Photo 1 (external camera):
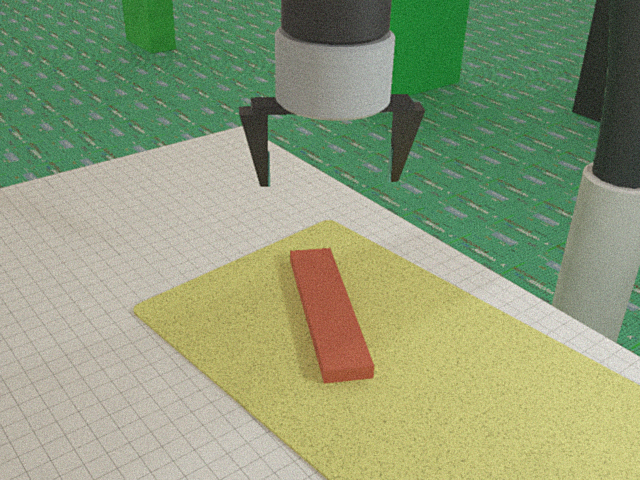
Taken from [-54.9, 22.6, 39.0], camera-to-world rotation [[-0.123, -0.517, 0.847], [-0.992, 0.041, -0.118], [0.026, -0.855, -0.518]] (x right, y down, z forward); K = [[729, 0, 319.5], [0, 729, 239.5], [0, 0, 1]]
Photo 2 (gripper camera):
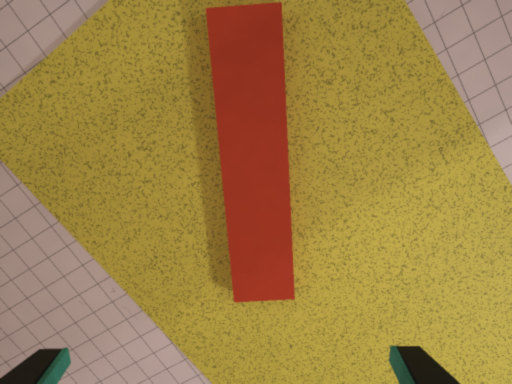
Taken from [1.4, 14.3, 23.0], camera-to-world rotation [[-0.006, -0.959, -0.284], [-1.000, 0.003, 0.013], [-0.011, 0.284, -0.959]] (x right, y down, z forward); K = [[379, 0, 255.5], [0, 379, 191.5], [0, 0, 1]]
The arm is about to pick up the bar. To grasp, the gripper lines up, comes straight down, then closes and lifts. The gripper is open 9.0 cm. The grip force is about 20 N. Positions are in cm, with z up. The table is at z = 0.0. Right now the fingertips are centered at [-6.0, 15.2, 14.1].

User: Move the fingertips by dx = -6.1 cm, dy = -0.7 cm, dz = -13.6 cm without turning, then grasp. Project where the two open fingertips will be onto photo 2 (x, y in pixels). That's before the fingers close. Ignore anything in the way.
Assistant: [190, 289] and [324, 288]

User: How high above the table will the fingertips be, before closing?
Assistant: 0.5 cm

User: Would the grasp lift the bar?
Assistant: Yes
